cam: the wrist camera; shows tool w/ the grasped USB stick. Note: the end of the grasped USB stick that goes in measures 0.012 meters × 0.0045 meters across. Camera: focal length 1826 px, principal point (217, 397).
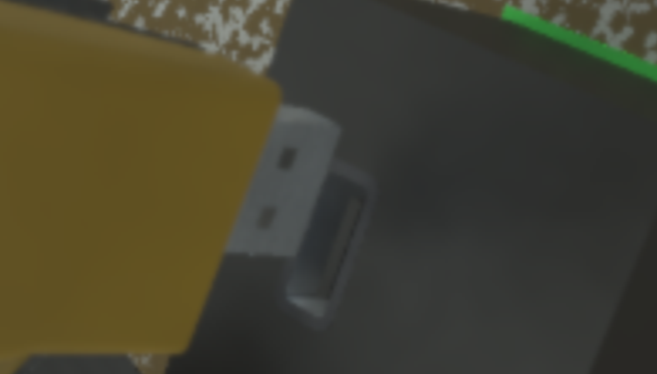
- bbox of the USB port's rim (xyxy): [283, 168, 369, 319]
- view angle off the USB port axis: 39 degrees
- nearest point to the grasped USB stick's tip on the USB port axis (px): (277, 240)
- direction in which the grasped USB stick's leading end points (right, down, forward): [0.67, -0.01, 0.74]
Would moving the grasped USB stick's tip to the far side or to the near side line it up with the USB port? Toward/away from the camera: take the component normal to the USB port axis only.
far side
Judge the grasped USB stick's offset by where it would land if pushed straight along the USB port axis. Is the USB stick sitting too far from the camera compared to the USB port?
No
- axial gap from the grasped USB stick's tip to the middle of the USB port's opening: 6.7 mm
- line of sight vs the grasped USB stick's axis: 40 degrees
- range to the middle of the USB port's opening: 16.5 cm
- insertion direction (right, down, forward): [0.67, -0.02, 0.74]
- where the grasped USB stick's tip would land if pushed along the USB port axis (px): (350, 188)
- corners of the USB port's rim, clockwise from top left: (329, 168), (369, 189), (322, 319), (283, 296)
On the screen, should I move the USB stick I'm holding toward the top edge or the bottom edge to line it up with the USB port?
bottom
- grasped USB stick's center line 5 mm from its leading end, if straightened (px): (263, 179)
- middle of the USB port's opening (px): (325, 244)
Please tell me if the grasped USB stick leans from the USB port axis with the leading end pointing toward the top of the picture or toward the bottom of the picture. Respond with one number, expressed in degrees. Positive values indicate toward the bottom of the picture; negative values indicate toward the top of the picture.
0
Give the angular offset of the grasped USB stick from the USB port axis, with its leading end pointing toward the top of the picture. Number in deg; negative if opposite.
0
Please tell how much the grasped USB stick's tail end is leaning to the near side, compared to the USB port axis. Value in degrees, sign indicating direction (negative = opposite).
0
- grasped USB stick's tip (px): (301, 183)
